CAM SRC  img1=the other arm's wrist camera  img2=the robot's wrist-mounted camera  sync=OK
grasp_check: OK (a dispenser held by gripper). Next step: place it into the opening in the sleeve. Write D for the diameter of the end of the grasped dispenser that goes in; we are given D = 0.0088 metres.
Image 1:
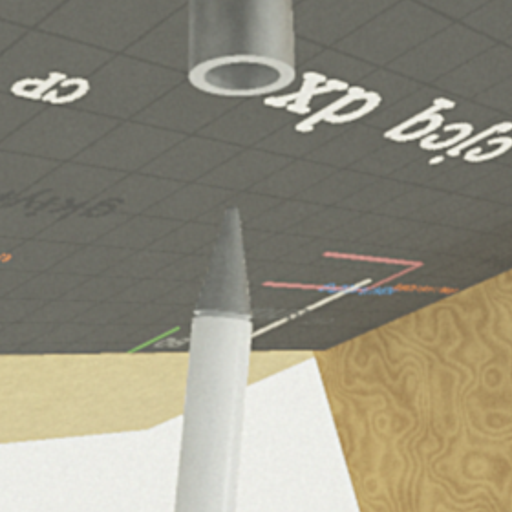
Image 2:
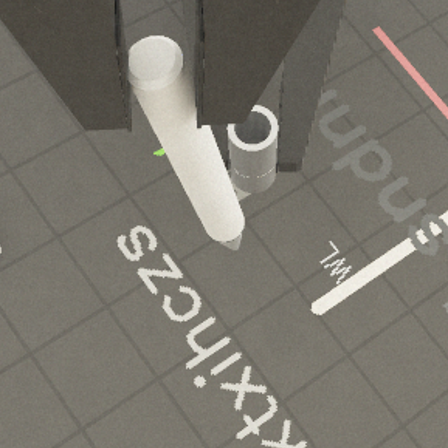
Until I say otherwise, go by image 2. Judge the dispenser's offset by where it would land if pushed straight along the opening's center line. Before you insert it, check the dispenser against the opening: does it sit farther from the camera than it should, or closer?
Closer

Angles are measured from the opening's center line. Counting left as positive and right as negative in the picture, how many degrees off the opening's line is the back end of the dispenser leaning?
6.4°

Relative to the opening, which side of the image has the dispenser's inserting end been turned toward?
Right

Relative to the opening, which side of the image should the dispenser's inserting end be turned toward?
Left

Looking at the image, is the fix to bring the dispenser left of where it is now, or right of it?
The fix is to bring it right.

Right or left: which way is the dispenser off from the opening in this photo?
It's off to the left.
